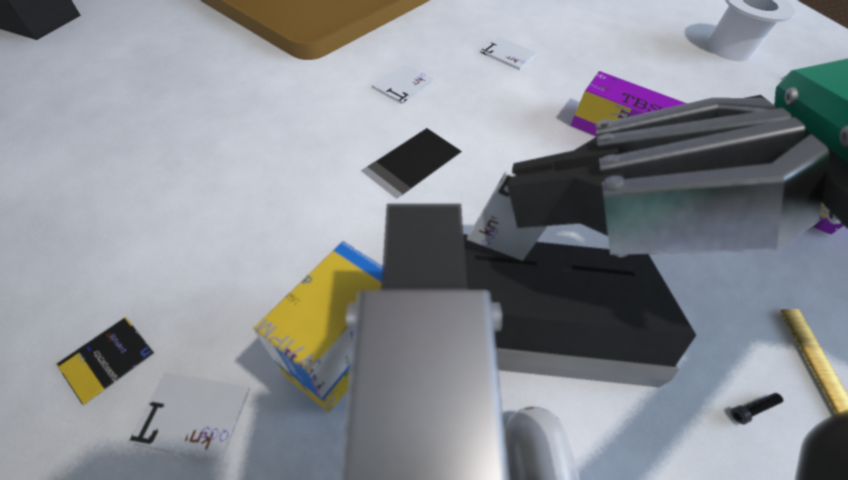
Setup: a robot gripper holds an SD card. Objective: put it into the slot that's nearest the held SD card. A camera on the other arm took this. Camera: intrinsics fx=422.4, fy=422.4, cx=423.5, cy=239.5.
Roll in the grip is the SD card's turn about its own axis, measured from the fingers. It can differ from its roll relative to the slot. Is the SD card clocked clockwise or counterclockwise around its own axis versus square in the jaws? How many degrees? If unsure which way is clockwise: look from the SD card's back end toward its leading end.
Counterclockwise, 9.9°
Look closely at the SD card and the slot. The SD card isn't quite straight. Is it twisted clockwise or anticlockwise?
clockwise
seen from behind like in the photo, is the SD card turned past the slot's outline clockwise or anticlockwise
clockwise
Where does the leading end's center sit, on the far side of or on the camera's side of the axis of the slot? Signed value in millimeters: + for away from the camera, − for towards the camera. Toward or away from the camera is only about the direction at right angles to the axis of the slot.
1
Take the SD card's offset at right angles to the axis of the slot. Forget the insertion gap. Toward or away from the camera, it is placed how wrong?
Too far away from the camera
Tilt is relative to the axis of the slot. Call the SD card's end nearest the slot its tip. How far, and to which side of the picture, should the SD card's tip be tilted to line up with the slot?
16.8° to the right
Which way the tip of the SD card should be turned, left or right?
It should be turned to the right.
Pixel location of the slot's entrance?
[505, 260]
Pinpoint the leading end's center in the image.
[495, 248]
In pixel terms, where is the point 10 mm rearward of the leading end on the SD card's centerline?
[506, 230]
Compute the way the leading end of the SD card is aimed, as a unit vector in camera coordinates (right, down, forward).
[-0.35, 0.71, 0.61]
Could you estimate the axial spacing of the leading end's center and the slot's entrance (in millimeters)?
4 mm
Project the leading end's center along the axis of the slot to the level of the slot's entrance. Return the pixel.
[493, 255]
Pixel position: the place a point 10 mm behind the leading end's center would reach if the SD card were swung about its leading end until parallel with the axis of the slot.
[499, 228]
